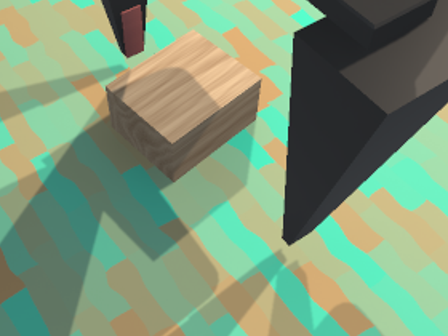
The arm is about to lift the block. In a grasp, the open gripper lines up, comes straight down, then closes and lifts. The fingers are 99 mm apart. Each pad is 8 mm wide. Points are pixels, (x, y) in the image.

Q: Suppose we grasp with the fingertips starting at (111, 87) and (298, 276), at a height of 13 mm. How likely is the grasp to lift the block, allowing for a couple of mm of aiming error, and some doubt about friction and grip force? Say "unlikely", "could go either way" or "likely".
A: unlikely
